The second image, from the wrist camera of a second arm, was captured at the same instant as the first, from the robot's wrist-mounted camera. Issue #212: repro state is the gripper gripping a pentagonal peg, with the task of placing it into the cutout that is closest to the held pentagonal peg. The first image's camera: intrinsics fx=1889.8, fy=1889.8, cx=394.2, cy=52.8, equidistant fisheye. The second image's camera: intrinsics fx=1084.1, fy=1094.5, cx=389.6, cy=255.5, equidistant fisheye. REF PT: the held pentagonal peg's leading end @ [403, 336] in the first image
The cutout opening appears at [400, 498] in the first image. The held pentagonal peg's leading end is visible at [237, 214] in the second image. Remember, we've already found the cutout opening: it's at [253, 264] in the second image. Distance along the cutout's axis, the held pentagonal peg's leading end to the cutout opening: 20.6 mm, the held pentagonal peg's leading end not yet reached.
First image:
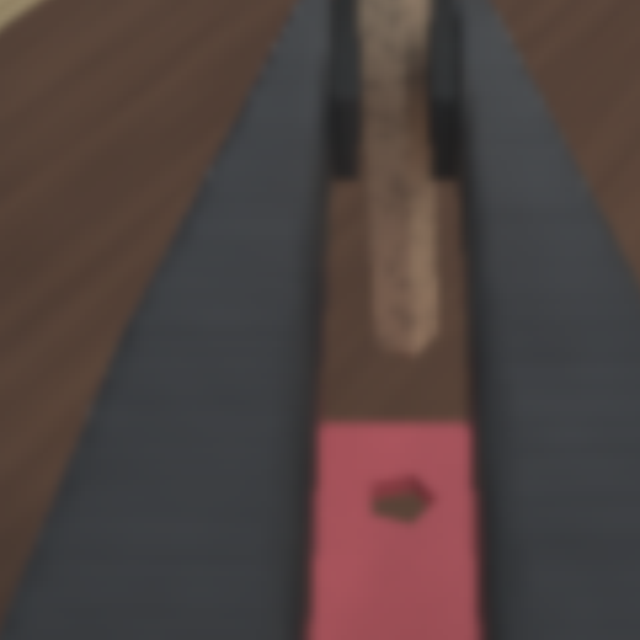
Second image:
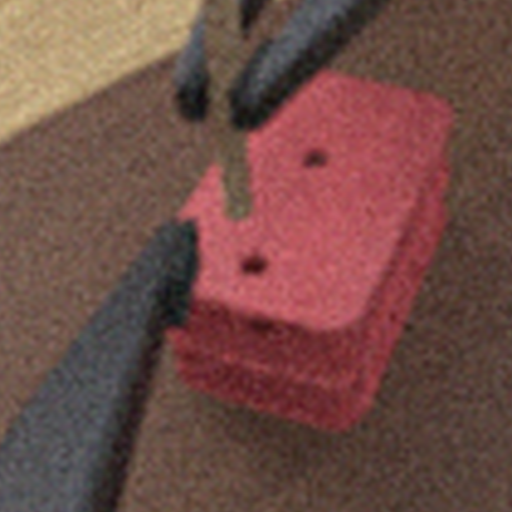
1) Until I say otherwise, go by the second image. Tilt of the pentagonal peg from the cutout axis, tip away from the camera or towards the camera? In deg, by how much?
Away, 1 degree
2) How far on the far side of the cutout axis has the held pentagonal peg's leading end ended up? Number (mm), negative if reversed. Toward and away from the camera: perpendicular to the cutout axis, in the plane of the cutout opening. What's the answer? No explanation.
-3.3
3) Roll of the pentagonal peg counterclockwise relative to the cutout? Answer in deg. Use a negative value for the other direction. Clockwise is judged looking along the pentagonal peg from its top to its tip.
1
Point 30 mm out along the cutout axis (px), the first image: [401, 291]
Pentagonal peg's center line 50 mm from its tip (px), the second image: [220, 28]
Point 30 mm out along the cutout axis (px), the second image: [241, 170]
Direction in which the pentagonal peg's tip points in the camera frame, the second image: [-0.03, 0.66, 0.75]
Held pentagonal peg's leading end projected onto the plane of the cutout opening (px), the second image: [246, 276]
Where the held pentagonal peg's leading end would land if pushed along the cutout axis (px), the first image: [403, 474]
